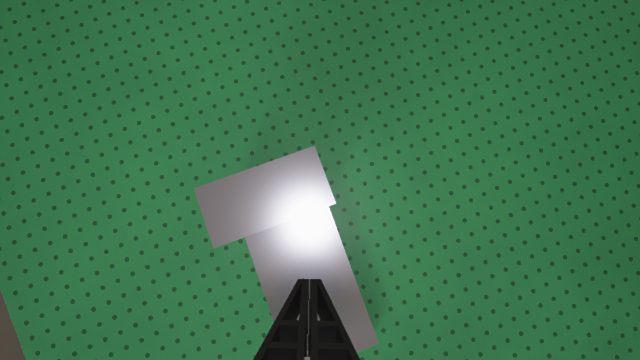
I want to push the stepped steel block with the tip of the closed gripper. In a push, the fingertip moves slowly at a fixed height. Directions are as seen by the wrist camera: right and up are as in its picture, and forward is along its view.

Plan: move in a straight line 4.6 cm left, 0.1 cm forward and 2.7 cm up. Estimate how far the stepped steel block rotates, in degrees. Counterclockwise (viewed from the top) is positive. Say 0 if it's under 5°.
-17

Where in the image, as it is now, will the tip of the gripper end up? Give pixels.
[199, 226]
